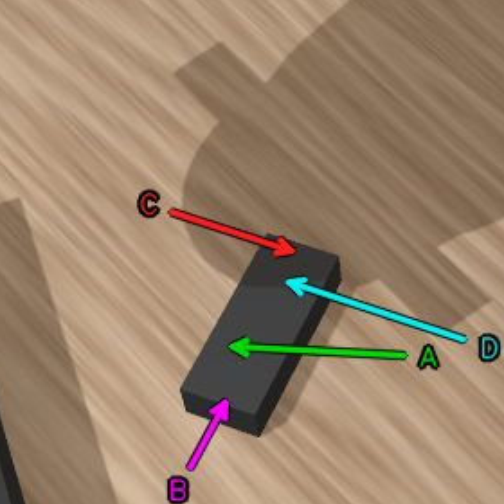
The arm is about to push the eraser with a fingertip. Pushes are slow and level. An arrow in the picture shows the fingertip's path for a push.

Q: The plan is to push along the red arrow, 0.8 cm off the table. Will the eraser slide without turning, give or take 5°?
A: No
